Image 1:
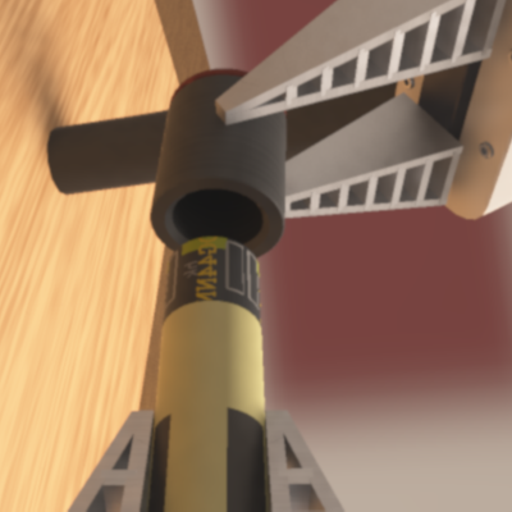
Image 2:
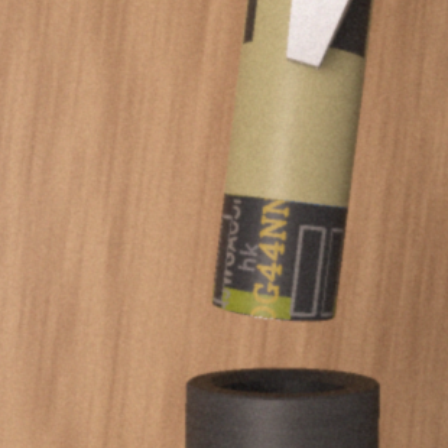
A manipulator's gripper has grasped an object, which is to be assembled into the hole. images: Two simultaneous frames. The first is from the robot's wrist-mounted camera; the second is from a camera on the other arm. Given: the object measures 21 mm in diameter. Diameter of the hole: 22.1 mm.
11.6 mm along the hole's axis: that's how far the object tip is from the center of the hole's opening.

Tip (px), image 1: (213, 268)
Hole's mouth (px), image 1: (217, 224)
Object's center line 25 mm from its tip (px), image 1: (211, 357)
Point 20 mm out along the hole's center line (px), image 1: (210, 293)
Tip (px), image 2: (273, 311)
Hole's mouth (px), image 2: (283, 380)
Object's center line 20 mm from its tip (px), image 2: (287, 193)
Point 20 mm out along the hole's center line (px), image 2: (284, 261)
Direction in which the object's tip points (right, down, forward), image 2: [-0.12, 0.99, 0.04]
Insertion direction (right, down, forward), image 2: [-0.01, 1.00, -0.02]
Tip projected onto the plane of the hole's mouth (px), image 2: (272, 380)
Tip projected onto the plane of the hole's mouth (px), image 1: (216, 229)
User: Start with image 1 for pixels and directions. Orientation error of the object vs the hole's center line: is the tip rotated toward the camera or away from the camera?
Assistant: Away
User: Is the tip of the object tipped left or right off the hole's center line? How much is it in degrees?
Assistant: Left, 3°
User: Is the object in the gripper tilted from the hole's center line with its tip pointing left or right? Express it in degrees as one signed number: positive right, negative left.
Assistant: -3
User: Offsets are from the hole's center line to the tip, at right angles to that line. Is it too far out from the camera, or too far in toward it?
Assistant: Too far out from the camera, 2 mm.
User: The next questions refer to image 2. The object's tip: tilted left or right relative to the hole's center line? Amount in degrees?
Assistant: Left, 6°
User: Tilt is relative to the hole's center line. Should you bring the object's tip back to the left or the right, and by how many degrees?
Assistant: The right, 6°
